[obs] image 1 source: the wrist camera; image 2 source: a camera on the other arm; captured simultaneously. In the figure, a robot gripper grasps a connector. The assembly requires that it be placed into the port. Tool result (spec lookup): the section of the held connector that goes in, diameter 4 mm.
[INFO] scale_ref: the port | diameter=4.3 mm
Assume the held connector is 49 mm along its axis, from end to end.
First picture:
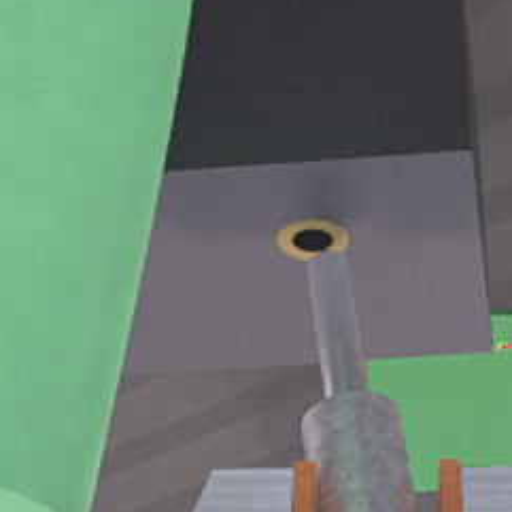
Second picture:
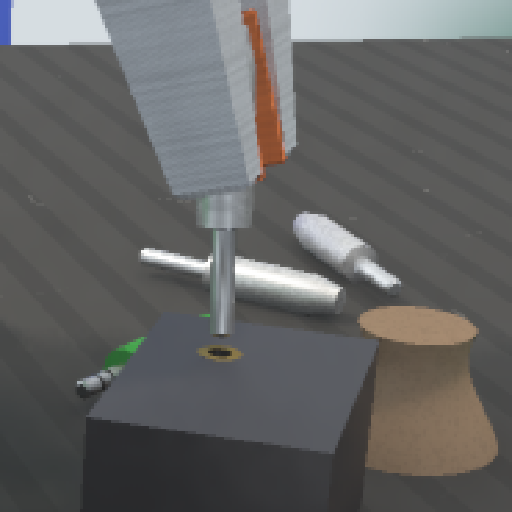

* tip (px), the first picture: (326, 259)
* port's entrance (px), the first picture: (312, 240)
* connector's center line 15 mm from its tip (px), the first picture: (346, 391)
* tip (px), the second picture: (221, 336)
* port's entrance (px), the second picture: (219, 353)
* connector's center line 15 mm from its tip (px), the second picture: (223, 244)
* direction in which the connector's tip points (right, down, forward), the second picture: [-0.01, 0.97, 0.24]
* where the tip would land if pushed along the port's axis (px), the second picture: (220, 350)
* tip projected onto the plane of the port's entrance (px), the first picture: (326, 238)

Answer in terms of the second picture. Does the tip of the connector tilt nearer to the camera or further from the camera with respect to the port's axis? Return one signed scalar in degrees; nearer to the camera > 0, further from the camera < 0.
+9

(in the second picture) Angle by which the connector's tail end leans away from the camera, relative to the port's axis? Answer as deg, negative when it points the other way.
+9

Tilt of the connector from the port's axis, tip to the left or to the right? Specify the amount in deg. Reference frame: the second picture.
3° right

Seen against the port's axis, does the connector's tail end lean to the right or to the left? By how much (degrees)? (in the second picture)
3° left

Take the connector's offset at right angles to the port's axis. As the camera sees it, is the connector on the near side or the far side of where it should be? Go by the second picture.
the far side

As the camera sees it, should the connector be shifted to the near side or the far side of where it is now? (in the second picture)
the near side

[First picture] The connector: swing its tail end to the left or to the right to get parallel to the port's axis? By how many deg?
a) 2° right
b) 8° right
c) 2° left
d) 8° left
d

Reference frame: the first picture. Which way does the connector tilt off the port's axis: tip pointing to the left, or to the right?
left

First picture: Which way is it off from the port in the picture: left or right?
Right
